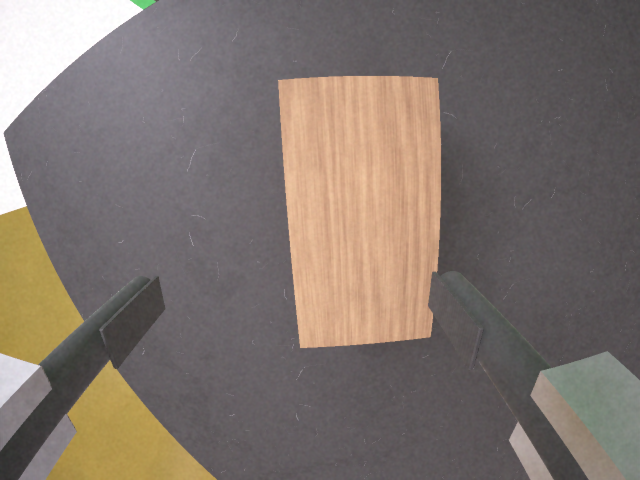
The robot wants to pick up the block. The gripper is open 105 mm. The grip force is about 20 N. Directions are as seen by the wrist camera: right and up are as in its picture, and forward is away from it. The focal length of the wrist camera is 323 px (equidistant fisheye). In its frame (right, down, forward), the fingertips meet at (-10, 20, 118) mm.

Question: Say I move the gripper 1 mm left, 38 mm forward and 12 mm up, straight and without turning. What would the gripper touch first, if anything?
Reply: The block

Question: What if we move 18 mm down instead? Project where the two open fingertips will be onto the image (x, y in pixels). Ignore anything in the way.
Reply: (165, 335) and (427, 333)

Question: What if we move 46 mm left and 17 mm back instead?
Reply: (55, 291) and (308, 299)

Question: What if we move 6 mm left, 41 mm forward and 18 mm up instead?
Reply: (188, 246) and (392, 242)

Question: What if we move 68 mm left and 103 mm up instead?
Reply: (67, 82) and (258, 42)
